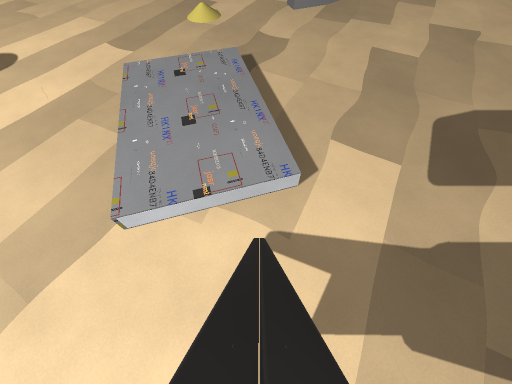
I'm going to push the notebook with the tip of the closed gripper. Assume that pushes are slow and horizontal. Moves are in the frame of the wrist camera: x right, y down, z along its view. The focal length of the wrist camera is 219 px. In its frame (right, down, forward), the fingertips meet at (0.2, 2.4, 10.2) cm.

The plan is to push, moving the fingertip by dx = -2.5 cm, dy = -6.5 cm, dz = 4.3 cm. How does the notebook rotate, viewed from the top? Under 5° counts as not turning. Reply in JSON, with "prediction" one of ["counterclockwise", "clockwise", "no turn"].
{"prediction": "counterclockwise"}
